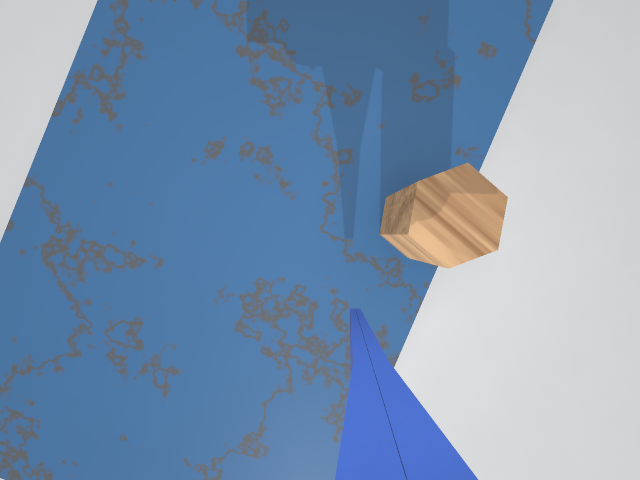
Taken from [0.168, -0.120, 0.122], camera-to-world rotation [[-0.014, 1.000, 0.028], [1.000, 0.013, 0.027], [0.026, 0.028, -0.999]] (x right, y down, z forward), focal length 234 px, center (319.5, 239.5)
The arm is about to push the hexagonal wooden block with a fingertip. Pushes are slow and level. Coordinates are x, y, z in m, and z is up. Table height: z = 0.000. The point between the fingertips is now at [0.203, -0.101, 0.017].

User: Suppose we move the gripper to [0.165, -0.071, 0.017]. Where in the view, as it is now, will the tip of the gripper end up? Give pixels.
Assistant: [422, 229]

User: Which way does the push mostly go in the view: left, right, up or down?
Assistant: up

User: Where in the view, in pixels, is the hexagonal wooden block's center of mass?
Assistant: [432, 219]

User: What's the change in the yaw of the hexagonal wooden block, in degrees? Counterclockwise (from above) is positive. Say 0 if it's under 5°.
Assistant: 0

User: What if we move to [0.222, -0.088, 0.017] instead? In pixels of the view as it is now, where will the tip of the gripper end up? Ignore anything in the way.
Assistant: [382, 353]

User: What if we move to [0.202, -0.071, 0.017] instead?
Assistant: [420, 311]
